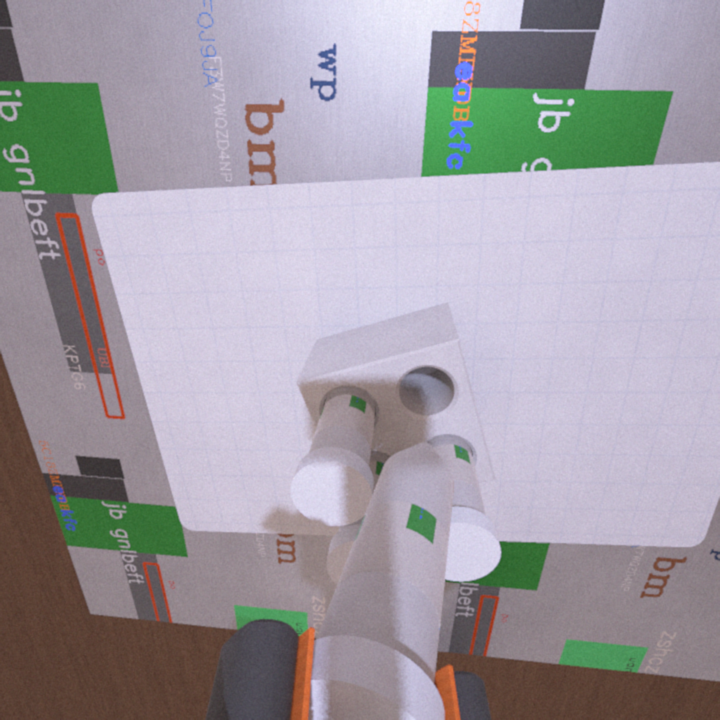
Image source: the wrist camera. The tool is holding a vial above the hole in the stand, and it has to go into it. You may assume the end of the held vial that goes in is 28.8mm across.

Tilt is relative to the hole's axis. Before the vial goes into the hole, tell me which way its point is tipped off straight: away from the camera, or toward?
Away

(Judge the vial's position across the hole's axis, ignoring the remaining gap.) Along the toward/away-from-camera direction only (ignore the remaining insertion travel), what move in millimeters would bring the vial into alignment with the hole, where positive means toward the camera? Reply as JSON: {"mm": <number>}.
{"mm": 3.9}

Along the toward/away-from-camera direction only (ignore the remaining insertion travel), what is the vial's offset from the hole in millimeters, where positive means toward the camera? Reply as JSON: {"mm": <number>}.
{"mm": -3.9}

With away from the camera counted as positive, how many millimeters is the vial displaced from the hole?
3.9 mm

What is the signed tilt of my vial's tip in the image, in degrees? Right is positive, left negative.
9°

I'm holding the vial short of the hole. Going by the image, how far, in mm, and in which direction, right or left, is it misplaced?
3.0 mm, left

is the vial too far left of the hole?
yes
